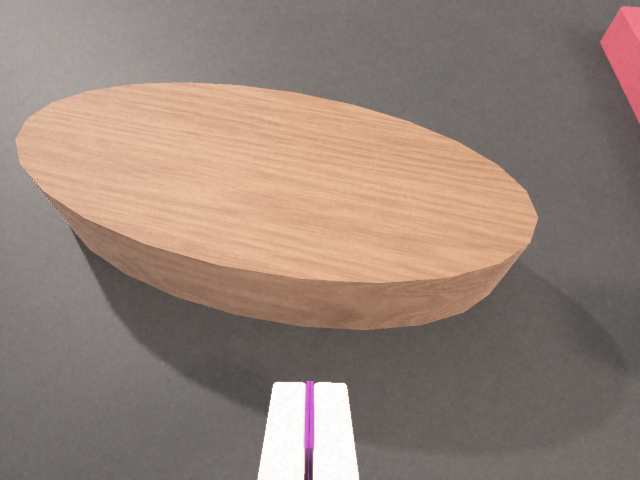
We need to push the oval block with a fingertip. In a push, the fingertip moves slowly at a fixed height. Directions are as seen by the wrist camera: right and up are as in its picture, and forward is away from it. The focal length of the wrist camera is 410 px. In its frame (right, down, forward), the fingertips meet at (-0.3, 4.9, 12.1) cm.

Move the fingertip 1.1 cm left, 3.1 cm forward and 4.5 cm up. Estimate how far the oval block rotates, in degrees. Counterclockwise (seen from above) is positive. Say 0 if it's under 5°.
0
